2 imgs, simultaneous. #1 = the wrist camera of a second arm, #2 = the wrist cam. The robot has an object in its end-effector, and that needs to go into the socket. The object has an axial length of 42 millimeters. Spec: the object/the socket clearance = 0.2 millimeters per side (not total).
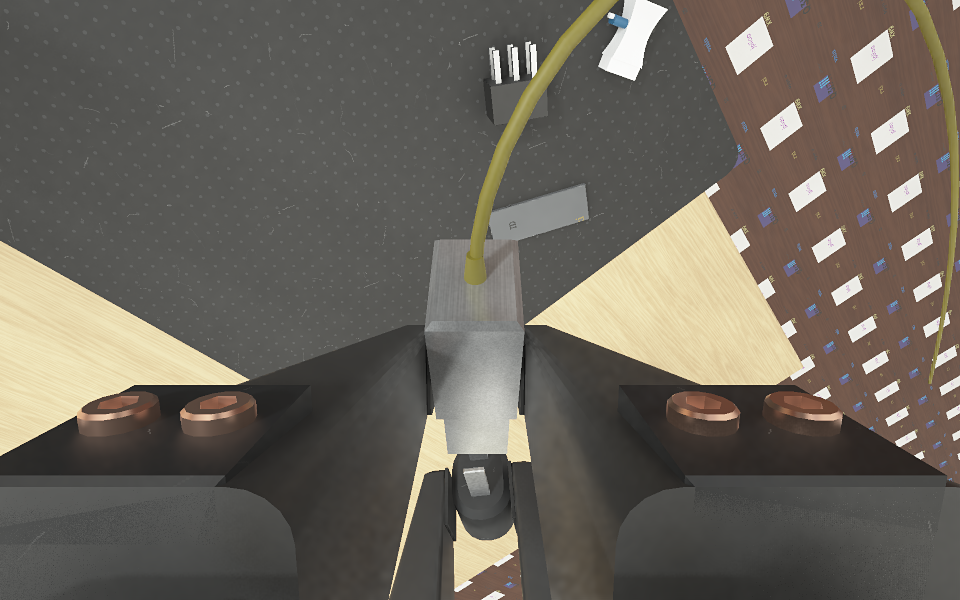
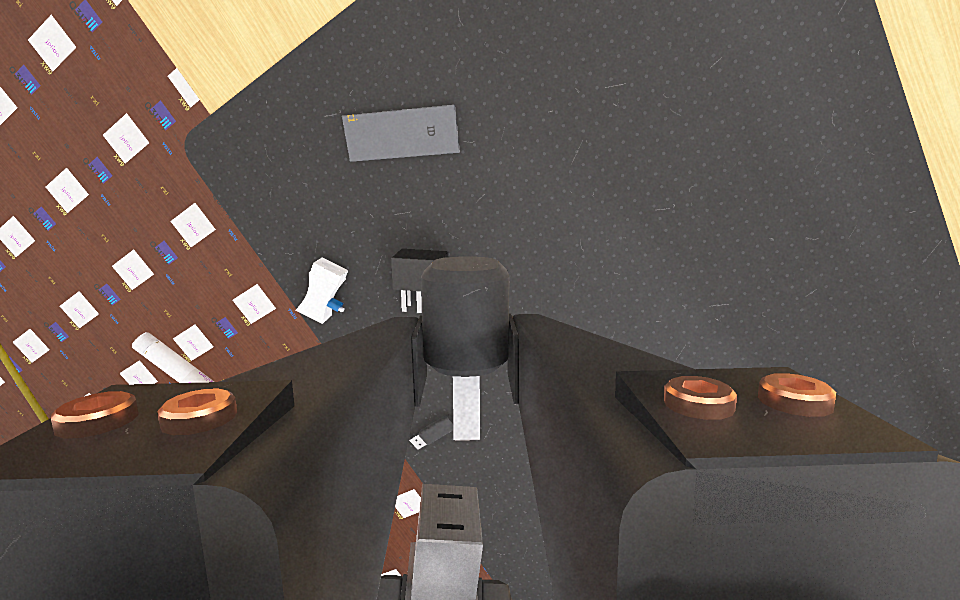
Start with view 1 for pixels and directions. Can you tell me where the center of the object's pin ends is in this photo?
(472, 450)
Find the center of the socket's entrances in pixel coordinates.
(477, 415)
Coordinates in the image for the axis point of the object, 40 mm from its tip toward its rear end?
(487, 501)
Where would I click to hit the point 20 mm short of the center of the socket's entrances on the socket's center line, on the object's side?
(478, 448)
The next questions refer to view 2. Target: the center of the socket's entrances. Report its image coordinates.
(450, 510)
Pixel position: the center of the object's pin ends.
(467, 427)
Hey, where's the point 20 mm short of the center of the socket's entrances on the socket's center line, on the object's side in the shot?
(458, 440)
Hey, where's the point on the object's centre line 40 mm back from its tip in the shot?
(465, 272)
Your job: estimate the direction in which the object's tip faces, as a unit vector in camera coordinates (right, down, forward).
[0.00, 0.98, 0.21]
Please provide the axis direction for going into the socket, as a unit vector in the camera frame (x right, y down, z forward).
[-0.12, 0.97, 0.19]
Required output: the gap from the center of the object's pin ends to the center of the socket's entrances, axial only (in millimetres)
23.2 mm
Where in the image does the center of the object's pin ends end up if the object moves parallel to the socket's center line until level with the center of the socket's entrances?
(457, 508)
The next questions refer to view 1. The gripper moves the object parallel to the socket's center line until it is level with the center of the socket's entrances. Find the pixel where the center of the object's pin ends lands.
(471, 411)
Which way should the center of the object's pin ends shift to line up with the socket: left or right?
Right
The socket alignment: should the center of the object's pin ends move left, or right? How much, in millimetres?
Right, 1.8 mm
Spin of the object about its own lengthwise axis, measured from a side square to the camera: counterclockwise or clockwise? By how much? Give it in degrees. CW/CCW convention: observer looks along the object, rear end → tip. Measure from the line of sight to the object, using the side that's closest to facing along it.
Counterclockwise, 13°
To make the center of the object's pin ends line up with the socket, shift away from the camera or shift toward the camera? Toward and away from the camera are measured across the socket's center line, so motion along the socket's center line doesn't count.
Toward
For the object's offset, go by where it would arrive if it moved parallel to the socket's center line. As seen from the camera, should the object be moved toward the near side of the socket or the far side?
near
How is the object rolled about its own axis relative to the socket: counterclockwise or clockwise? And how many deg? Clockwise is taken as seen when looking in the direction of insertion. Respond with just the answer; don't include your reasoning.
Clockwise, 3°
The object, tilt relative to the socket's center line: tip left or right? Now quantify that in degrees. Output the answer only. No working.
Left, 7°
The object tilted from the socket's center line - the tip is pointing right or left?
Left
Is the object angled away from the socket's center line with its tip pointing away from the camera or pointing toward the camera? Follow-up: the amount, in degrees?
Away, 1°
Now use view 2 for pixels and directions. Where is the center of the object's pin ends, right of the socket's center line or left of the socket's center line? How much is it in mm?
Right, 1.7 mm
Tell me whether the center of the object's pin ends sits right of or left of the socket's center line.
Right
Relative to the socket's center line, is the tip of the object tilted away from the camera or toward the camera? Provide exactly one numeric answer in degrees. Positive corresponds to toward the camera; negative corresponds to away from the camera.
-1
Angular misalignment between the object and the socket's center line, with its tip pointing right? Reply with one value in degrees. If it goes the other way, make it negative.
+7
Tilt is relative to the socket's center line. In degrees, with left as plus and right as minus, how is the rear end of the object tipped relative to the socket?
+7°
